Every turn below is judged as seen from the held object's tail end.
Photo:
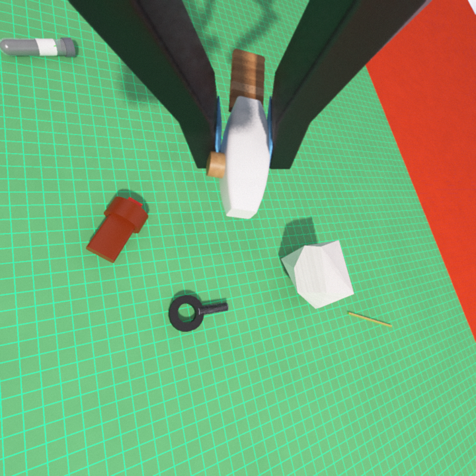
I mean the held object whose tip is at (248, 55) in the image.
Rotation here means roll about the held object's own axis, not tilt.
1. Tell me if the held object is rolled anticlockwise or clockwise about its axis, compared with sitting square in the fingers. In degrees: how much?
clockwise, 17 deg
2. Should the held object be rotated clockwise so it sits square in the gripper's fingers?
no
